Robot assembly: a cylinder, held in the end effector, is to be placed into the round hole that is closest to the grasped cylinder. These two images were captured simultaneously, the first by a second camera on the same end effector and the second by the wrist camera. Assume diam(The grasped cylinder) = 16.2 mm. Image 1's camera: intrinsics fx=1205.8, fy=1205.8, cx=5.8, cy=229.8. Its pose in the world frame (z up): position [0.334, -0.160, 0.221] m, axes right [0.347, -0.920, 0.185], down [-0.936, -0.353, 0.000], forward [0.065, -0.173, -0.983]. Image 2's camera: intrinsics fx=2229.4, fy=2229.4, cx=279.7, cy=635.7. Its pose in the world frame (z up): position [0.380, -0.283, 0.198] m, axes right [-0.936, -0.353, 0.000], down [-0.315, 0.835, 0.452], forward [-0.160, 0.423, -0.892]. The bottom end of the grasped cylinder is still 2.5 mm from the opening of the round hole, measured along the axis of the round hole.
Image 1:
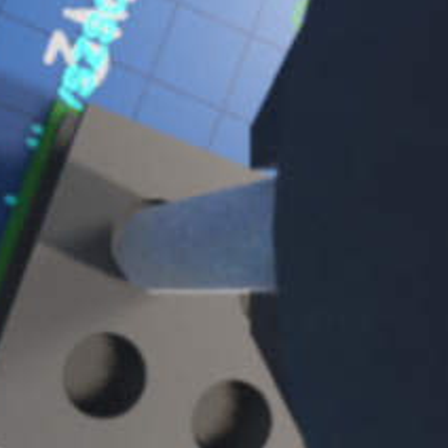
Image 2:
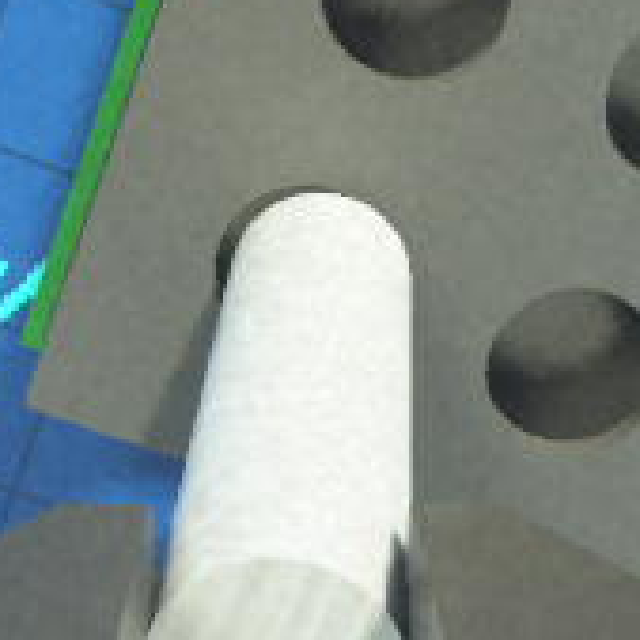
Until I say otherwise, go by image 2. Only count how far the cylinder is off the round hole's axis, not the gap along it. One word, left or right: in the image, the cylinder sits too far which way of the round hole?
right
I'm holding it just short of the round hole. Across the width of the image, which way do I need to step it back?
To the left.
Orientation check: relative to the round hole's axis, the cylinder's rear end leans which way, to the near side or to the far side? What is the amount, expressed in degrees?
0.3° to the far side
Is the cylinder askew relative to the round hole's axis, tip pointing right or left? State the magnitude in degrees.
3.0° right
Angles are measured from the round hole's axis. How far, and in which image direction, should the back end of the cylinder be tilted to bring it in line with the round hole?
3.0° to the right
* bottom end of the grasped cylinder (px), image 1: (158, 249)
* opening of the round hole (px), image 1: (153, 241)
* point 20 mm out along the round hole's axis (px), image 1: (188, 242)
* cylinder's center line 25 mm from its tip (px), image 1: (203, 244)
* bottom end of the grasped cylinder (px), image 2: (320, 281)
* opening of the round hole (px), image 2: (303, 274)
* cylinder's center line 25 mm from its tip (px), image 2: (308, 381)
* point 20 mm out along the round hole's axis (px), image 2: (306, 348)
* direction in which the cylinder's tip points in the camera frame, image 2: [0.05, -0.46, 0.89]
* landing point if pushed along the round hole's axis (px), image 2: (319, 272)
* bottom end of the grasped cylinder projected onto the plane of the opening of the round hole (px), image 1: (154, 249)
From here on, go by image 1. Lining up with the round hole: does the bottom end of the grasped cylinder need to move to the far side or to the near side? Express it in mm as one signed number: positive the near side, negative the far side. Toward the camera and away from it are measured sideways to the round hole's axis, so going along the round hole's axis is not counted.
0.2
